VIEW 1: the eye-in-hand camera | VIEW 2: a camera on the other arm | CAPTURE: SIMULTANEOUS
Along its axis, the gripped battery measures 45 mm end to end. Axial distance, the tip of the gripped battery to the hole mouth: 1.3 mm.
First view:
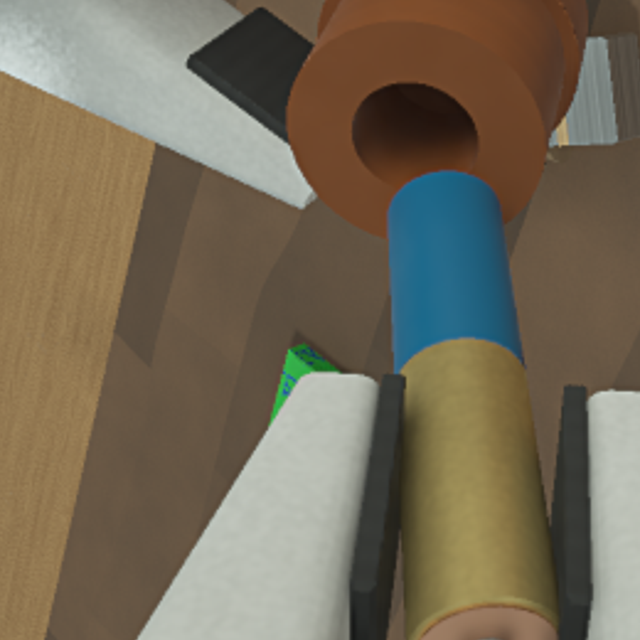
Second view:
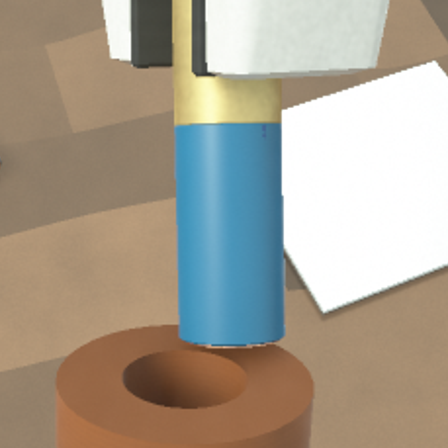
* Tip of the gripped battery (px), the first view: (444, 213)
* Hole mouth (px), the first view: (414, 138)
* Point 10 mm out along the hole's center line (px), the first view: (390, 201)
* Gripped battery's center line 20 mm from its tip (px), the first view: (460, 375)
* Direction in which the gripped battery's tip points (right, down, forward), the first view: [-0.11, -0.54, 0.84]
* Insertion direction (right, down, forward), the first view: [0.14, -0.46, 0.88]
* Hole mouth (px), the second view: (185, 377)
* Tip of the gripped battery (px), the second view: (232, 338)
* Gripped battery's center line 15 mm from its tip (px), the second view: (229, 187)
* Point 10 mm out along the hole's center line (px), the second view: (188, 278)
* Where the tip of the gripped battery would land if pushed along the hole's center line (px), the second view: (231, 351)
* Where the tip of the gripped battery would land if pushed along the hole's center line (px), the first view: (447, 204)

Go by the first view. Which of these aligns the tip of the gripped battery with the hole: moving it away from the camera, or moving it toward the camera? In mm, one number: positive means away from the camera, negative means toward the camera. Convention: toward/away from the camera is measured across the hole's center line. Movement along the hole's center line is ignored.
-5.8

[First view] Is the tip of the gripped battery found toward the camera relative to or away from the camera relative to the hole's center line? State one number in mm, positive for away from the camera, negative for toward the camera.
5.8

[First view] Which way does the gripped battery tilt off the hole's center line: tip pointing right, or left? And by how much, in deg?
15 degrees left

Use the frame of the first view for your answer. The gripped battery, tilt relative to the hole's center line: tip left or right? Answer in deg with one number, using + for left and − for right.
15

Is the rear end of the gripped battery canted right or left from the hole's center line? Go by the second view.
Left

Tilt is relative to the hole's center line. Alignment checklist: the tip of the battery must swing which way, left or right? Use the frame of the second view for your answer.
left
